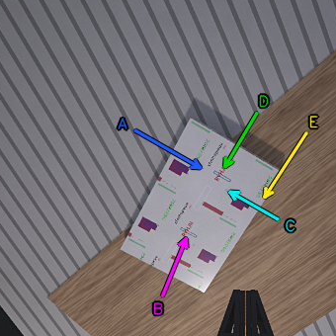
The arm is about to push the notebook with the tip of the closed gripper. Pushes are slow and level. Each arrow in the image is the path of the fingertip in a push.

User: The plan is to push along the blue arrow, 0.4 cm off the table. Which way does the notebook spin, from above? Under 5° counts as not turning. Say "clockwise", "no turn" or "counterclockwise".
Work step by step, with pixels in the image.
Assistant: The push goes from (135, 130) to (200, 167).
In the image, it goes mostly right.
The center of mass is at (198, 210).
The push's line passes above the center of mass.
Pushing right, above the center of mass, turns it clockwise.
Answer: clockwise
